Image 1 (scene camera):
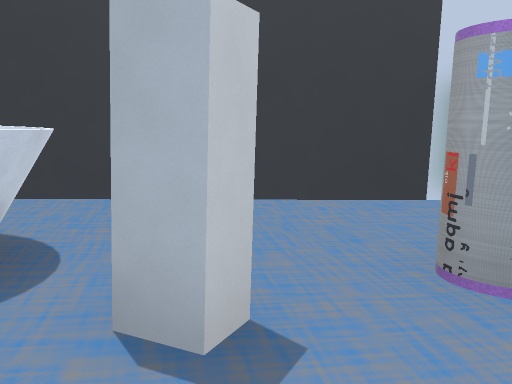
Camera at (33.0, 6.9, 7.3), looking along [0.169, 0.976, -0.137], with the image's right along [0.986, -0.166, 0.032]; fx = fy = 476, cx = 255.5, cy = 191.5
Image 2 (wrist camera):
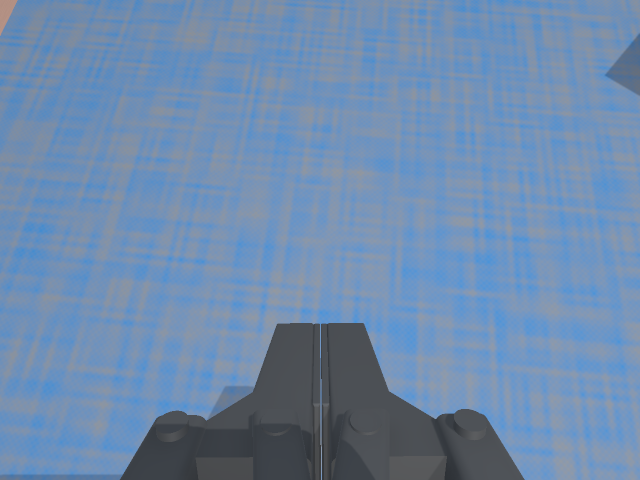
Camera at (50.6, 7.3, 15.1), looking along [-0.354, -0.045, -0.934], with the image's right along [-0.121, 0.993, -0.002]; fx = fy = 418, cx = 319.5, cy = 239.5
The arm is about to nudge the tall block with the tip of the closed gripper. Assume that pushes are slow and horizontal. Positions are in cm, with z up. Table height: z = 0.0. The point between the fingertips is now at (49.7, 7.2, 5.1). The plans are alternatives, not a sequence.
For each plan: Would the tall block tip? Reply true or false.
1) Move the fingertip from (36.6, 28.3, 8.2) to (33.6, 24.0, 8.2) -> true
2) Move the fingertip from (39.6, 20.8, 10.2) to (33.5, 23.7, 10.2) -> true
